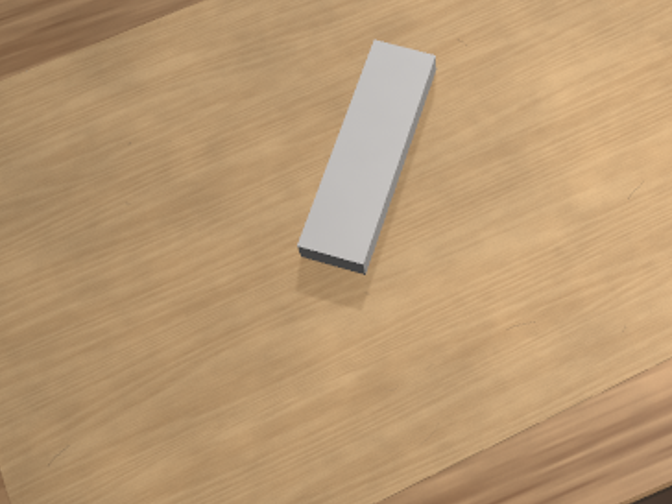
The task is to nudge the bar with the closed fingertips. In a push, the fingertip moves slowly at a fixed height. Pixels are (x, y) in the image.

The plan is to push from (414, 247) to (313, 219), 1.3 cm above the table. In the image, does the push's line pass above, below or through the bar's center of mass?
Below it

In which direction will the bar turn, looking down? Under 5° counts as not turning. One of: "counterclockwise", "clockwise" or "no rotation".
clockwise
